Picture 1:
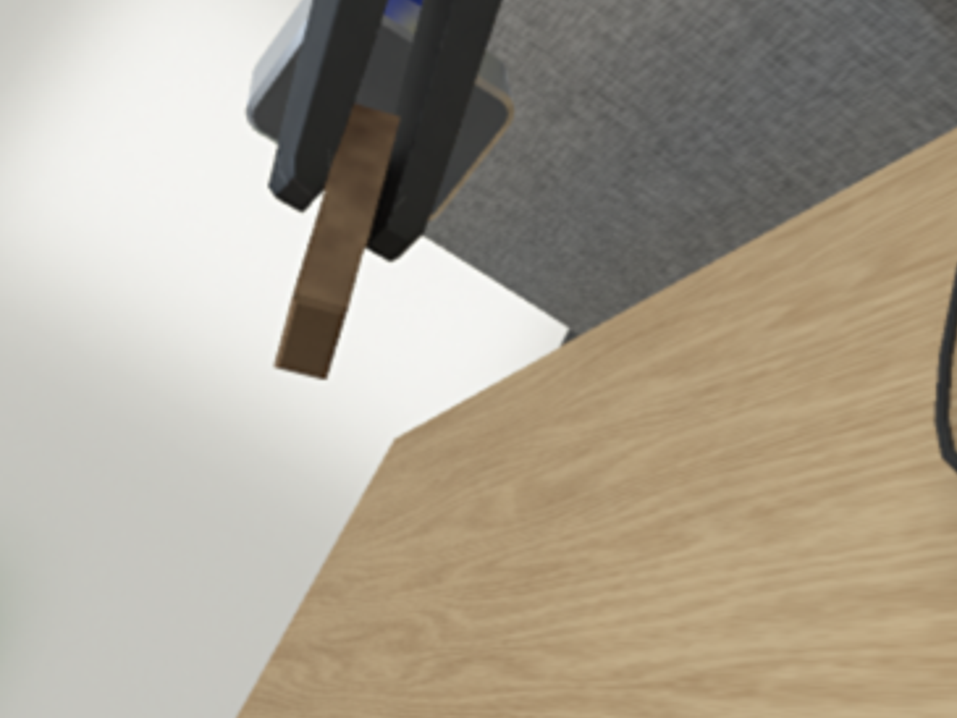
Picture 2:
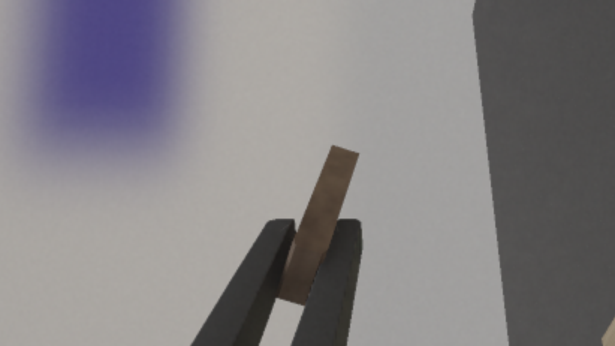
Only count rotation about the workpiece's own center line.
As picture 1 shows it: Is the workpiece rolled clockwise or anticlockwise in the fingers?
Anticlockwise

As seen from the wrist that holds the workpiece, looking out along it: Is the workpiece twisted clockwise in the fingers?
Yes

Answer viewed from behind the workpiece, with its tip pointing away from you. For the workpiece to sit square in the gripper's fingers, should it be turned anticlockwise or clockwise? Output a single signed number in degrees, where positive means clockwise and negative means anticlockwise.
-20.1
